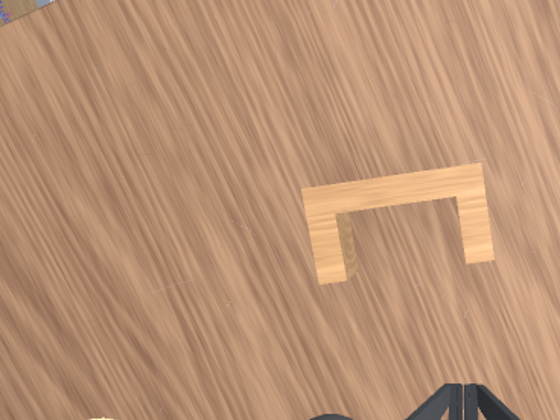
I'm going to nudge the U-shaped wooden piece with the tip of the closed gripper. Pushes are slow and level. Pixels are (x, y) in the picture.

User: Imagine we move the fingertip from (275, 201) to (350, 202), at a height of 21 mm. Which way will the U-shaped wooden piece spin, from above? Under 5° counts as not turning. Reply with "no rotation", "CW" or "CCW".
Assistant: no rotation
